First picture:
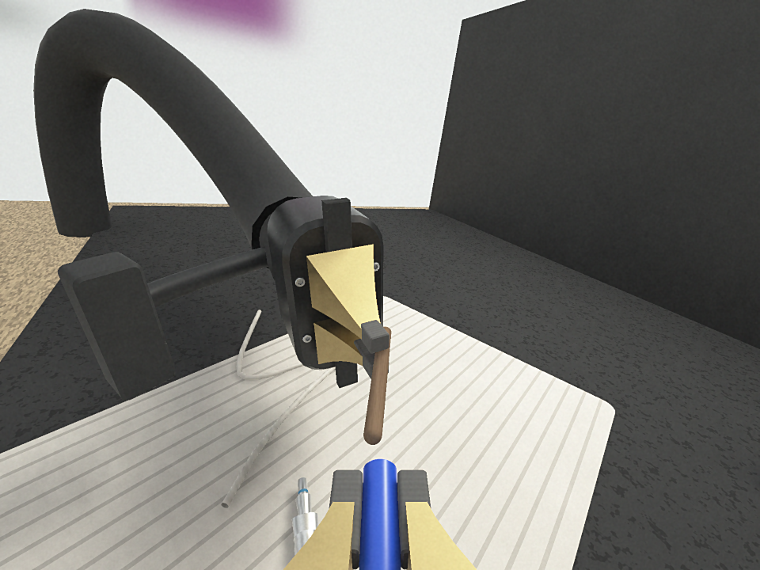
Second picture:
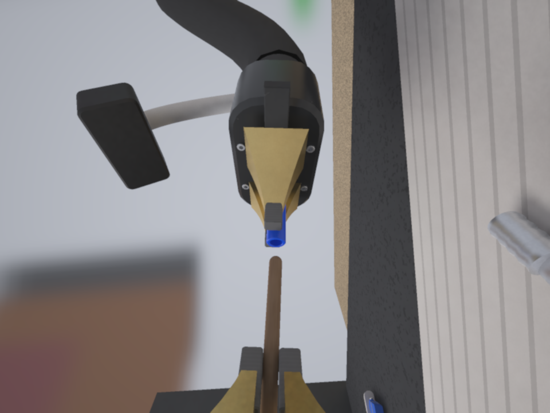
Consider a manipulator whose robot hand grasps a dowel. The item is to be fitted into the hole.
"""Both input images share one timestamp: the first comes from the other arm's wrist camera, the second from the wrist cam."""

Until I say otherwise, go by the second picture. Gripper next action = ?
Tilt the dowel's tail end 4.8° closer to the camera, pivoting on its tip. Move the dowel 2.6 mm farther from the camera. Then slide it straight in.
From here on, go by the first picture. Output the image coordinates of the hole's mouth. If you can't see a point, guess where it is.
[380, 468]
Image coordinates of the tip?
[371, 442]
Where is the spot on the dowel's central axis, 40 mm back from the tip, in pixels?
[381, 357]
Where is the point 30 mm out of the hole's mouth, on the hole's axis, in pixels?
[380, 391]
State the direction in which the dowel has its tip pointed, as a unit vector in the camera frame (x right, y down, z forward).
[-0.08, 0.50, -0.86]
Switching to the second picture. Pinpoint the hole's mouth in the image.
[276, 243]
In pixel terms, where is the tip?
[275, 256]
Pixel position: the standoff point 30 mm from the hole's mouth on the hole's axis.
[274, 304]
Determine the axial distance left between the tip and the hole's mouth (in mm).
8.6 mm
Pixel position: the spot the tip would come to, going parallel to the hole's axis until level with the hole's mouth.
[276, 240]
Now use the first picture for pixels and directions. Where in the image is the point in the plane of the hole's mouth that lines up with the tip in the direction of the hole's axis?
[371, 468]
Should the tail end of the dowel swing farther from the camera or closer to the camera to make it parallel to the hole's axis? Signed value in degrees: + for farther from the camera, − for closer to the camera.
1.3
